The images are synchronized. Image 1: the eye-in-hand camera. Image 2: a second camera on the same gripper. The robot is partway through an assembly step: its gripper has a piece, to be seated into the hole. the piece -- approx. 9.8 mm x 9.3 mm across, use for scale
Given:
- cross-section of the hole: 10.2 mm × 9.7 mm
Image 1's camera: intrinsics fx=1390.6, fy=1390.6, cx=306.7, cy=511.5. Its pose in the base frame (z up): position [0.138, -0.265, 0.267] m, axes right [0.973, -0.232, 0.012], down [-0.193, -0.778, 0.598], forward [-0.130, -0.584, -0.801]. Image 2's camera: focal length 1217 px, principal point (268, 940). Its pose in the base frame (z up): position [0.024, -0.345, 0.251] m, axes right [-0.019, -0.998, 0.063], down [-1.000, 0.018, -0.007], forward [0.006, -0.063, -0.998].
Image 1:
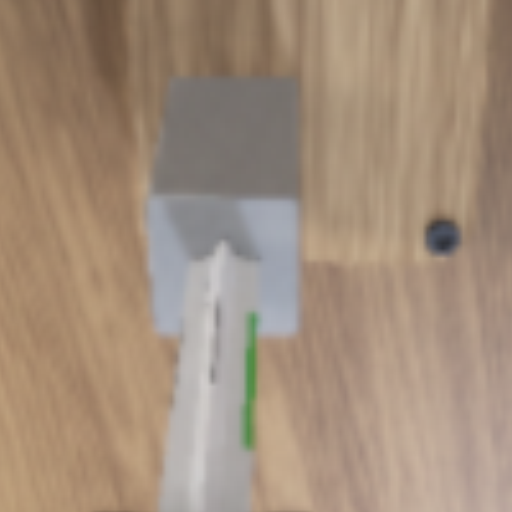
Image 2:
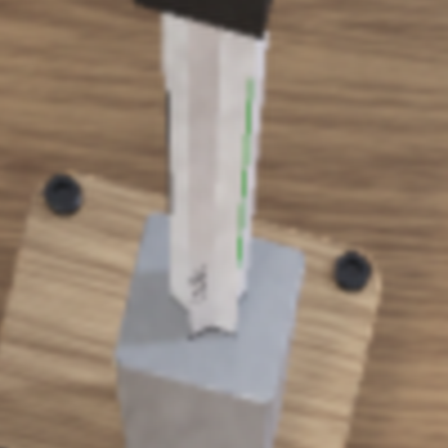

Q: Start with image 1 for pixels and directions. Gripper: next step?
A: It's lined up and straight, so guide it straight in.
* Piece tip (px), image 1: (224, 269)
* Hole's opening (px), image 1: (224, 269)
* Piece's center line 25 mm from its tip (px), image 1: (217, 361)
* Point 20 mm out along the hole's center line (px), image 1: (219, 341)
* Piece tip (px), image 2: (209, 305)
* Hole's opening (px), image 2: (210, 305)
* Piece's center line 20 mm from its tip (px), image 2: (212, 213)
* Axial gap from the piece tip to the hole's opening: 0.1 mm
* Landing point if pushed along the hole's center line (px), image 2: (209, 305)
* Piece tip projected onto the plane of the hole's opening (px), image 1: (224, 269)
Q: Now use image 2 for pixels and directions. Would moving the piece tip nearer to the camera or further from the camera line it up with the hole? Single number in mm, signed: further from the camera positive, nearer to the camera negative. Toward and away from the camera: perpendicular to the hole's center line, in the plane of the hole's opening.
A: 0.0
